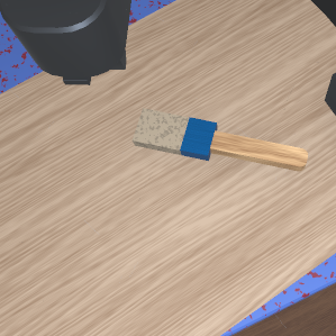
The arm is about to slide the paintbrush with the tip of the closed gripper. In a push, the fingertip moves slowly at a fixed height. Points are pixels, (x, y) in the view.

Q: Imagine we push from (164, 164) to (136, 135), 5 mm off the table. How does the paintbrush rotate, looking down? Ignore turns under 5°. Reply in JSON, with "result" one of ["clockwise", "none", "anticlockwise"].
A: {"result": "clockwise"}
